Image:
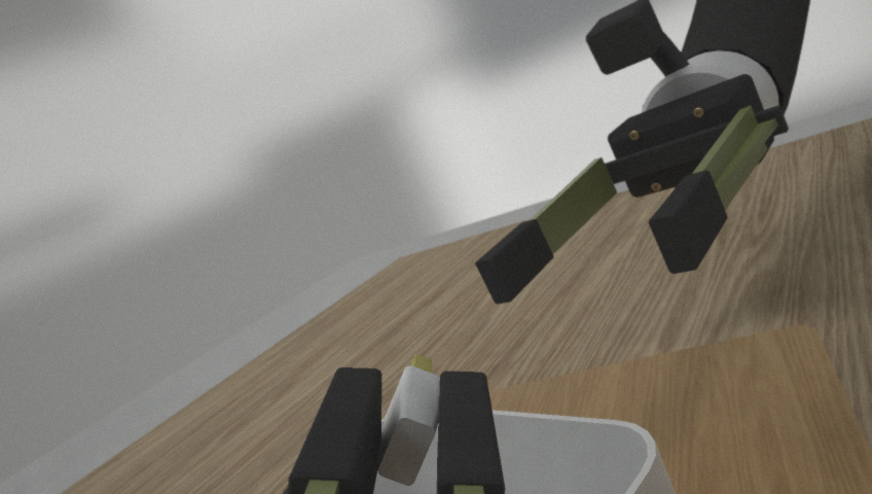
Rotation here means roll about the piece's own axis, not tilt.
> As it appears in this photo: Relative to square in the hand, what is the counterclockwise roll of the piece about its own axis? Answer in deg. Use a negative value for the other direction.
-20
